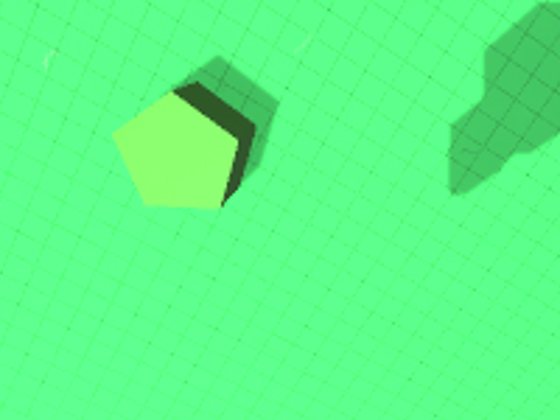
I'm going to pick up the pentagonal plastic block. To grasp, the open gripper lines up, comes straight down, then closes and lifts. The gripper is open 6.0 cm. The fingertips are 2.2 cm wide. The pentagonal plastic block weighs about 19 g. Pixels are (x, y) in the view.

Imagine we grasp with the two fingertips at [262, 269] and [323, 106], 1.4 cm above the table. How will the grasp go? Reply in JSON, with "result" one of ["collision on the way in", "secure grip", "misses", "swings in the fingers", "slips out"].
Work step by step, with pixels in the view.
Way in: clear.
Between the pads: nothing. They close 0.7 cm to the side of it.
Answer: {"result": "misses"}
